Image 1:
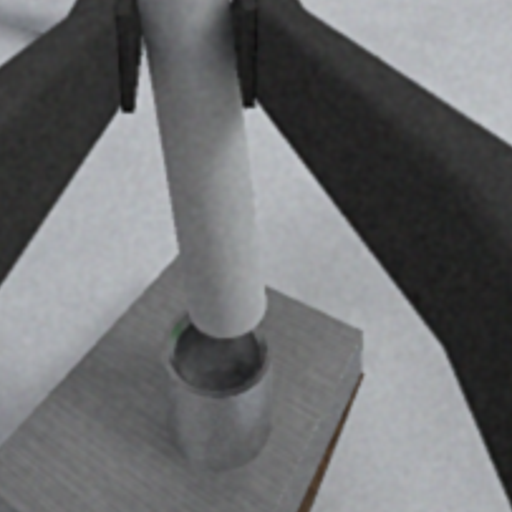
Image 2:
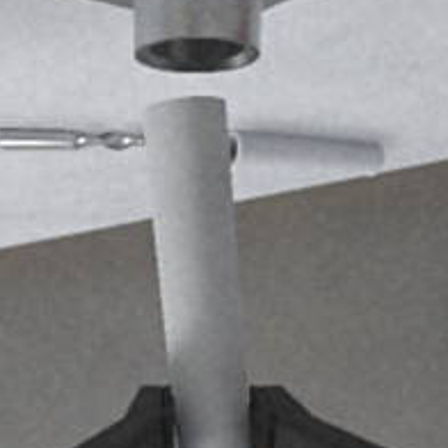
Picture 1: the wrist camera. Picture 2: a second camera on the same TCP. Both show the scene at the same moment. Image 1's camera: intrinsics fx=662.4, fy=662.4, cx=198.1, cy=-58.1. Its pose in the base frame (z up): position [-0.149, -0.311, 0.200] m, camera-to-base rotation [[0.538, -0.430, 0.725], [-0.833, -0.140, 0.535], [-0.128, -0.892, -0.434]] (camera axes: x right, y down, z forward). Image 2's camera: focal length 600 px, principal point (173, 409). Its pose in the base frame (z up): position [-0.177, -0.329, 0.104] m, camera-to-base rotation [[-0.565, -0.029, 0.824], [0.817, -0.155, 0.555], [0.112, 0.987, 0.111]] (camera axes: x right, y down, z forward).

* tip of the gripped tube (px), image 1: (227, 304)
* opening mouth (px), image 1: (217, 345)
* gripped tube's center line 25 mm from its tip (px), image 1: (214, 217)
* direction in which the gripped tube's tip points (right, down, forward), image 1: [0.12, 0.95, 0.30]
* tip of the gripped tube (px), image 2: (183, 107)
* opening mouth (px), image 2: (197, 56)
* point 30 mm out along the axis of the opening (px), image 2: (195, 206)
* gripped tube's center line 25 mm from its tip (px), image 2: (194, 225)
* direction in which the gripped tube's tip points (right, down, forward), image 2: [-0.10, -0.96, -0.25]
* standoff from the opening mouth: 0.91 cm
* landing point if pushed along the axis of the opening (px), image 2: (183, 60)
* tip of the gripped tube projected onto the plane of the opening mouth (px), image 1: (227, 334)

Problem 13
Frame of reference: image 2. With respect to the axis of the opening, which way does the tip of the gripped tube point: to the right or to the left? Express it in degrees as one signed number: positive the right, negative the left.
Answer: -6.0

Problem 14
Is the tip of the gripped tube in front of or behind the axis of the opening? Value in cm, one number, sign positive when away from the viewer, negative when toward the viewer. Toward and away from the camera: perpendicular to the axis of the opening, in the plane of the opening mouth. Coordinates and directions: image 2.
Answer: 0.30

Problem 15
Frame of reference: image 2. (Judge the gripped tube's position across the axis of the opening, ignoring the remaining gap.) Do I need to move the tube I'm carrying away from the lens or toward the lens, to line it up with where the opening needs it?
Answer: I need to move it toward the lens.

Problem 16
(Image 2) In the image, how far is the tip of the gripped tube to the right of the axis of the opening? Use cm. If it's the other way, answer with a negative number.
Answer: -0.28

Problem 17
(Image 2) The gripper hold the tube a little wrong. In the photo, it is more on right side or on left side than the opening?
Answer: Left side

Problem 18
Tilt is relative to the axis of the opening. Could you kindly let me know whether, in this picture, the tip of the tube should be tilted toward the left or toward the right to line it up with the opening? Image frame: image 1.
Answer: The tip should be tilted toward the left.

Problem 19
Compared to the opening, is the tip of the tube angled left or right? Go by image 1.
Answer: Right.

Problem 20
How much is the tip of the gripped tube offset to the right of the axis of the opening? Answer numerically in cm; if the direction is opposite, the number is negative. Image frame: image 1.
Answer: 0.26

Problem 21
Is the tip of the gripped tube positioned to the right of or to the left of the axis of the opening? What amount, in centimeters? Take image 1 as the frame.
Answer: right, 0.26 cm

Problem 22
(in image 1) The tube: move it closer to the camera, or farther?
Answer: Closer

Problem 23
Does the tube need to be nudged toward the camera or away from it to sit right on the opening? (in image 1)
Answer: Toward it
